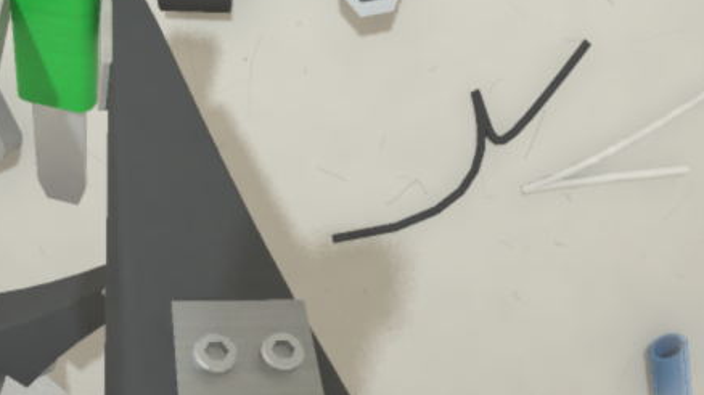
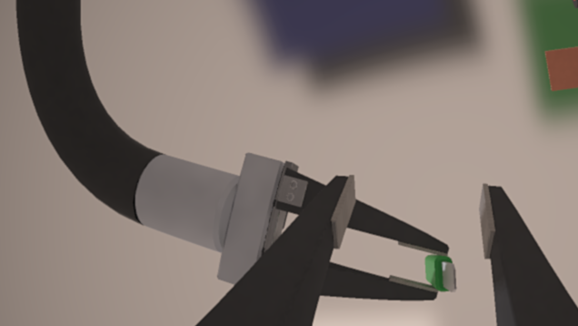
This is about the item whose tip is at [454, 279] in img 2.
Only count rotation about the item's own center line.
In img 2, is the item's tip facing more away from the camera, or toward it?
Toward
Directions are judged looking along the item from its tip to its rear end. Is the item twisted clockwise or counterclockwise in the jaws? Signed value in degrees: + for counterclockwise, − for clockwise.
17
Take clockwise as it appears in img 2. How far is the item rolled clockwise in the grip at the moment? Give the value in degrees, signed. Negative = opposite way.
-17
